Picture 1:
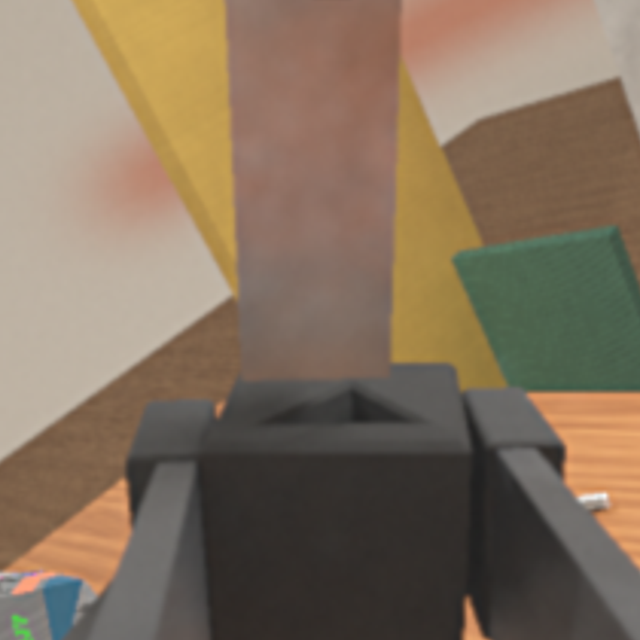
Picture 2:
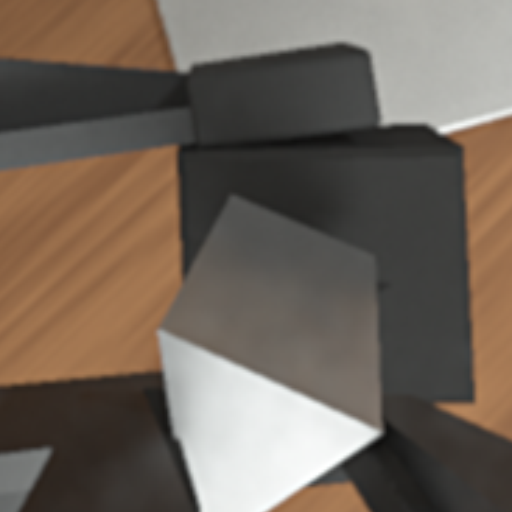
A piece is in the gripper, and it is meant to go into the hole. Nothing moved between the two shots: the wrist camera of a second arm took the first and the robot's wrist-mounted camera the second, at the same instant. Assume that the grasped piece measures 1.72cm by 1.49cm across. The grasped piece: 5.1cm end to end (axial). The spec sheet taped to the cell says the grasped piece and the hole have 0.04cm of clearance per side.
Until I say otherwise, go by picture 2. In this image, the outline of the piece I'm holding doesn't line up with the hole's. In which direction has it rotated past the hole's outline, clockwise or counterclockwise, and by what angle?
Counterclockwise, 6°.

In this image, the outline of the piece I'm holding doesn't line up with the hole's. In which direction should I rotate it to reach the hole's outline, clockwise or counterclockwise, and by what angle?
Clockwise, 6°.

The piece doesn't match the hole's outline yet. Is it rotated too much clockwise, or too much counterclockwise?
It's rotated too much counterclockwise.

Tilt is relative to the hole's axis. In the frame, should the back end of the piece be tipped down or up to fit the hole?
up

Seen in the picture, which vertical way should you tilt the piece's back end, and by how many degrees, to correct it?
Up, 2°

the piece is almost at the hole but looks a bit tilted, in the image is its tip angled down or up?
its tip is angled up.

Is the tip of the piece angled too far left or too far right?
Too far right

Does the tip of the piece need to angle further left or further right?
Further left

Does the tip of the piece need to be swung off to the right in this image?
No.

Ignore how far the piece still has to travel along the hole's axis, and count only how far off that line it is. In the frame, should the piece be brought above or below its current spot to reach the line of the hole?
Below

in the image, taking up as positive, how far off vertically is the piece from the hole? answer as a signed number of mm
+4 mm
